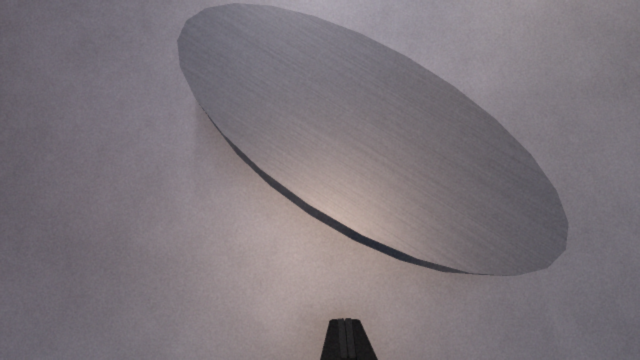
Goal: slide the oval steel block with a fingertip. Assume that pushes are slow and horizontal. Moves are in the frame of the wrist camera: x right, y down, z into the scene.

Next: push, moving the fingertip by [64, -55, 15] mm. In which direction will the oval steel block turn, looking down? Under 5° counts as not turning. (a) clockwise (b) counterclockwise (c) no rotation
b

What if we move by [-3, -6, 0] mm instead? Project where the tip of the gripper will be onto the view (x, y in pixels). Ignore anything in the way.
[335, 307]

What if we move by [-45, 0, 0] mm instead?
[216, 325]

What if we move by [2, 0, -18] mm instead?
[355, 351]

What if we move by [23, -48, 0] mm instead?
[409, 188]
